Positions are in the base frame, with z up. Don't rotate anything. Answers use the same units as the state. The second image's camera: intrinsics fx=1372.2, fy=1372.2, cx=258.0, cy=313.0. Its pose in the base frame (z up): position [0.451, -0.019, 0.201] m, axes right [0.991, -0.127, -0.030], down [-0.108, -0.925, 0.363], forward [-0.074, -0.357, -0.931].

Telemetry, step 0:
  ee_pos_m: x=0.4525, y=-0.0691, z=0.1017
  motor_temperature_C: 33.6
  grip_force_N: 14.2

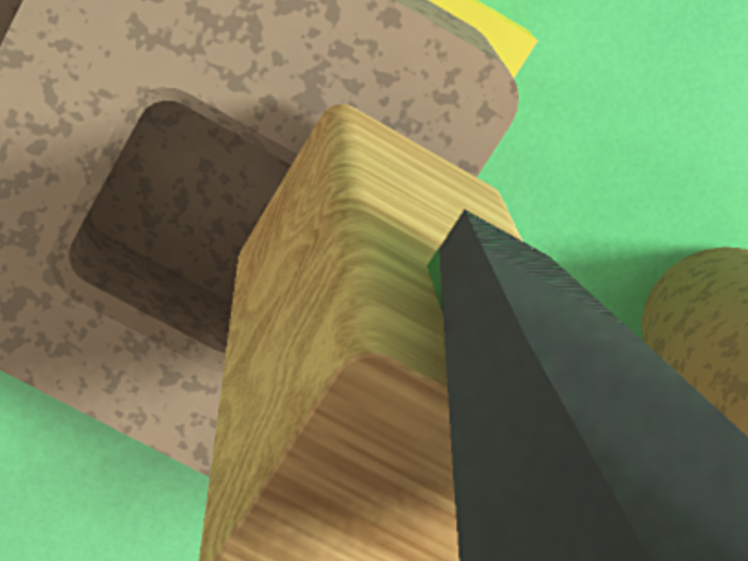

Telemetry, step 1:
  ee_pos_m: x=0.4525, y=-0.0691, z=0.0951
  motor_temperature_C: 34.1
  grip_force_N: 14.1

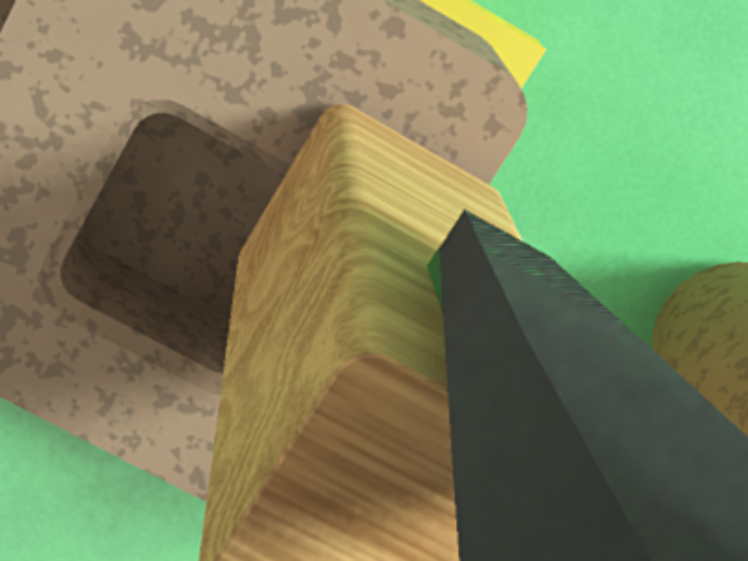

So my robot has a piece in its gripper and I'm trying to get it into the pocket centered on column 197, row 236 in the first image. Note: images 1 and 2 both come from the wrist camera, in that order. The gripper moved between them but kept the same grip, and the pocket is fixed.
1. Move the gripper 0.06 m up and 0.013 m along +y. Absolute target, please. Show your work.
Now at x=0.4525, y=-0.0691, z=0.0951
Move by x=0.0000, y=0.0130, z=0.0600
x: 0.4525 + 0.0000 = 0.4525
y: -0.0691 + 0.0130 = -0.0561
z: 0.0951 + 0.0600 = 0.1551
Answer: x=0.4525, y=-0.0561, z=0.1551
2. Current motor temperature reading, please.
34.1 C
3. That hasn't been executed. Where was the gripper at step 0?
x=0.4525, y=-0.0691, z=0.1017
